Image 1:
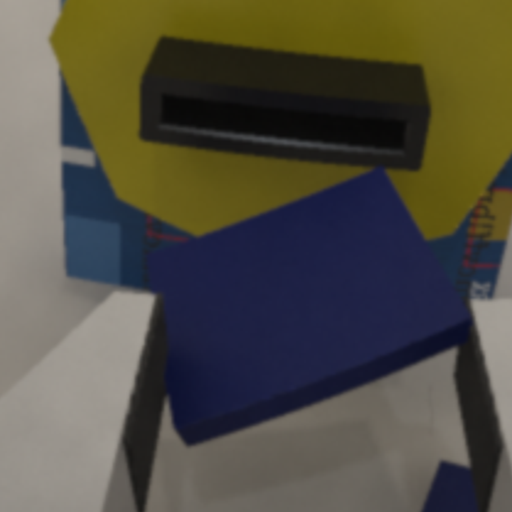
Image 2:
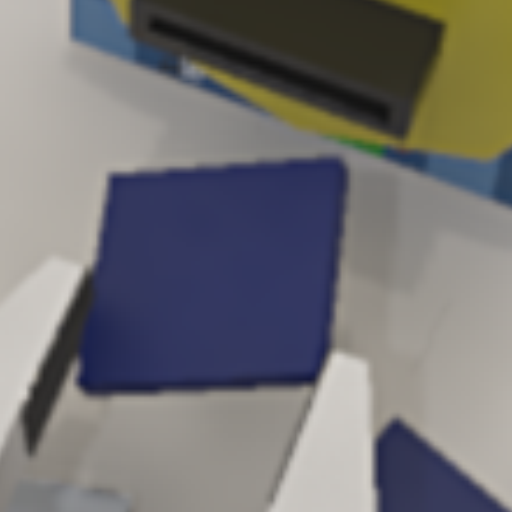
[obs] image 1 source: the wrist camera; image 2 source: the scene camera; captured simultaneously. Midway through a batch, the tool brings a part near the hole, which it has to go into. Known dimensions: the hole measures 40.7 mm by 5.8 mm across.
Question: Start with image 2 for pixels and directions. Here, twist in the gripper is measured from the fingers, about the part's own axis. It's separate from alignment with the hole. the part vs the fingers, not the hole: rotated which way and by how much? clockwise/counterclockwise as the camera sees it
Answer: counterclockwise, 18.5°

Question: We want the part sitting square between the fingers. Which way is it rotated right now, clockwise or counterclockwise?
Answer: Right now it's rotated counterclockwise, by 18.5°.

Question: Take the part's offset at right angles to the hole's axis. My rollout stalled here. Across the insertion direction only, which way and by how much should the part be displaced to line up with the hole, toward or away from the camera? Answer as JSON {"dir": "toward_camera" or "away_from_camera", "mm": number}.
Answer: {"dir": "toward_camera", "mm": 9.6}

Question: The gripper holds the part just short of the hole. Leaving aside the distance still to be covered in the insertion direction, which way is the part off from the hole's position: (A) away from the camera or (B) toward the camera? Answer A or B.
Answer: A

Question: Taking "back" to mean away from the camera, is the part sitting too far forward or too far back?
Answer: too far back

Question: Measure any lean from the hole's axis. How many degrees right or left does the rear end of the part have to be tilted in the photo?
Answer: 15.1° left.

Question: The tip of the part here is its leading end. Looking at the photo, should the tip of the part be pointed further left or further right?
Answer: It should be pointed further right.

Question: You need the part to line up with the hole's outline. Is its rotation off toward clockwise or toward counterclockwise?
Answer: It's off toward counterclockwise.

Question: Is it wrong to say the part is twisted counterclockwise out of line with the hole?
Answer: No
